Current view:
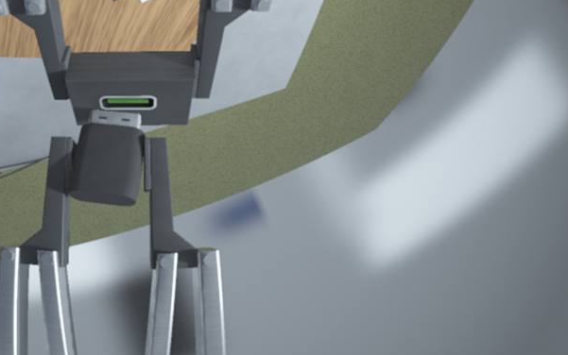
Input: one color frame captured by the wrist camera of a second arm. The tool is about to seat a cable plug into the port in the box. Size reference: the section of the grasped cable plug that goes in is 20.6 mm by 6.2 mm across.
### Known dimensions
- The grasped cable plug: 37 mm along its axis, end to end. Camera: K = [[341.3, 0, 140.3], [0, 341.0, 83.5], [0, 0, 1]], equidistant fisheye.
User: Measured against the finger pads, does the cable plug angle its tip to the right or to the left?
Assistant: Right
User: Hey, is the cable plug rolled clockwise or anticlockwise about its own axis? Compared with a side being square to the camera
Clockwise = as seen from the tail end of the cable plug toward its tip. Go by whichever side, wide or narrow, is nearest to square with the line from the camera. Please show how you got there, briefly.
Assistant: Across its tip, its midline runs from (91,113) to (140,118)
Square to the camera, that would run from (91,111) to (140,120)
So it's rolled about 8° anticlockwise
Final answer: Anticlockwise
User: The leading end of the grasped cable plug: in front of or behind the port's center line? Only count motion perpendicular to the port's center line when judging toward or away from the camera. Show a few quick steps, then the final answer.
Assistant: Tip at (115,115), port at (128,103)
Gap along the axis ≈ 3.9 mm
Pushed straight in, it lands at (116,108)
Its miss has a component of 5.8 px away from the viewer
Scale that way ≈ 1.49 px/mm
Offset = 5.8 / 1.49 = 3.9 mm
Final answer: Behind
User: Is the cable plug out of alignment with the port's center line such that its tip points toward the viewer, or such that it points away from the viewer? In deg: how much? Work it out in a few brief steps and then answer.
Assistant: If it were straight, the cable plug would be seen about 54° from end-on
It's seen about 55° from end-on
Its tail end leans 55 - 54 = 1° away from the viewer, so its tip points toward the viewer
Final answer: Toward, 1 degree
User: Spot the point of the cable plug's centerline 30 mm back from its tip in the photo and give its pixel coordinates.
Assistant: (104,182)
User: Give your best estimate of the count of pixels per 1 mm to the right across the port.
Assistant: 2.5
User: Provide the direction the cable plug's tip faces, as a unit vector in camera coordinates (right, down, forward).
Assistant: [0.09, -0.75, 0.66]
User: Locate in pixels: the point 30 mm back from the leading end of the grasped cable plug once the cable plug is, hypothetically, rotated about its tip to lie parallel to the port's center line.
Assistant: (112,182)
